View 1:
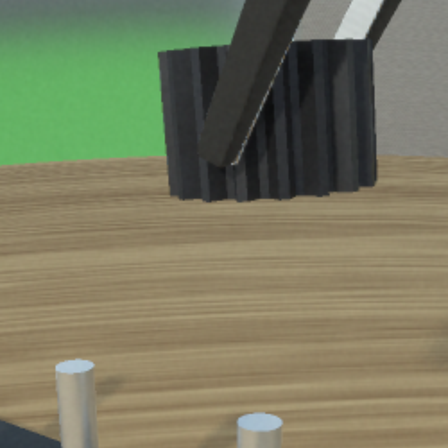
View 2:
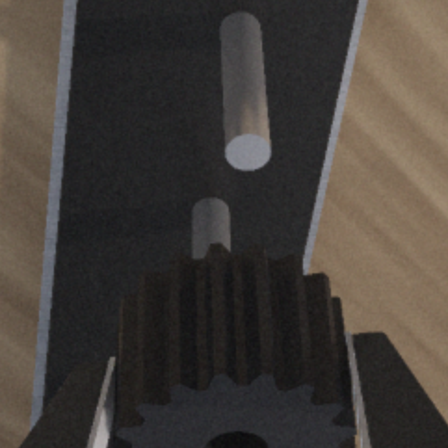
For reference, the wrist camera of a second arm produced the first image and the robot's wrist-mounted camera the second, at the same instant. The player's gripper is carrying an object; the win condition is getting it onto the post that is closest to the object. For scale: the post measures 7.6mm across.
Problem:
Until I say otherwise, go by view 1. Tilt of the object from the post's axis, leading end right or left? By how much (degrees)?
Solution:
right, 5 deg

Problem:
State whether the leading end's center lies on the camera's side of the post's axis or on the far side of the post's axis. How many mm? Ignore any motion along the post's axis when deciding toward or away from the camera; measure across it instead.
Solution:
far side, 3.8 mm

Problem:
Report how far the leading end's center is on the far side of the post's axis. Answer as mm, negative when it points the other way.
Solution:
3.8

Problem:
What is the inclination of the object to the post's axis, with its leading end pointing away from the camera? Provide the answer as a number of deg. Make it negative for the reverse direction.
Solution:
-2

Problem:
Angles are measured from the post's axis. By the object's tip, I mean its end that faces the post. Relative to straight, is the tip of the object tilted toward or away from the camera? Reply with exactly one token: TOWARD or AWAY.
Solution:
TOWARD

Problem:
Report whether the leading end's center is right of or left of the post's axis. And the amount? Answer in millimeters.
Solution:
right, 1.3 mm

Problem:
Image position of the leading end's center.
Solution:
(273, 186)

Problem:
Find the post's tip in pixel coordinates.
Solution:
(259, 422)

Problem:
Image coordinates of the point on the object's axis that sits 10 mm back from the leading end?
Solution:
(269, 123)

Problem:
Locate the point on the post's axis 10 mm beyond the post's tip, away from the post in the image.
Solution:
(260, 366)

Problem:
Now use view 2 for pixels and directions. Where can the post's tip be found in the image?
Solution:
(248, 152)

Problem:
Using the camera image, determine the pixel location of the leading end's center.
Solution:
(230, 320)

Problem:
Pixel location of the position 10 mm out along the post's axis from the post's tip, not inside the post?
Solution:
(250, 190)

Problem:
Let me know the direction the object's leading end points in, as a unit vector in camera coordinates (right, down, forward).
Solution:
[-0.08, -0.65, 0.76]

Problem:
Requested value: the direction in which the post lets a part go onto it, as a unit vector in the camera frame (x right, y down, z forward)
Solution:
[-0.08, -0.58, 0.81]

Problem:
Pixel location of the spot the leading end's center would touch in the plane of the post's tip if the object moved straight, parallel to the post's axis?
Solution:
(224, 156)

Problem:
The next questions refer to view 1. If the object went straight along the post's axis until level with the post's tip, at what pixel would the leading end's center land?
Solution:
(267, 413)

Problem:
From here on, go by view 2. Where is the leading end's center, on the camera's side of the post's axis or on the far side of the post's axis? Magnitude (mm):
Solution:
far side, 0.5 mm

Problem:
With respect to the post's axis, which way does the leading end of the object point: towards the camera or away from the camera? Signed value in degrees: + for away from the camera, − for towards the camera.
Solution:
-5

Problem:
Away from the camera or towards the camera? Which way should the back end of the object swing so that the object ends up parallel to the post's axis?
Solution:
towards
